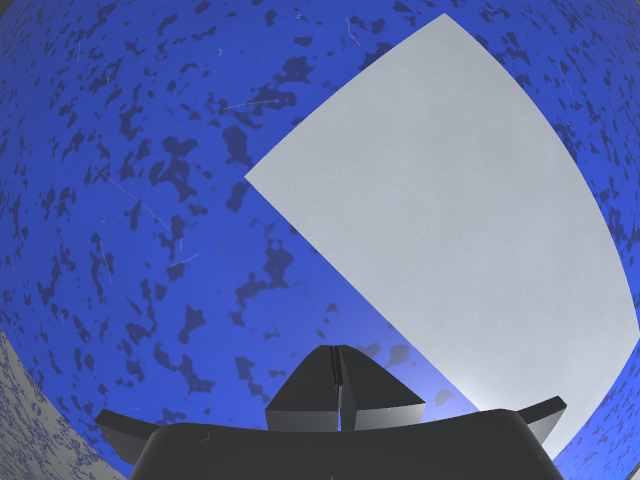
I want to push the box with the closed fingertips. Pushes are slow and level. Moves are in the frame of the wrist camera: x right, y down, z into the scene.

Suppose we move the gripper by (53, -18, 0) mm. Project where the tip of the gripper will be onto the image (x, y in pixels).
(462, 307)

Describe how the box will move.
It slides along with almost no turn.
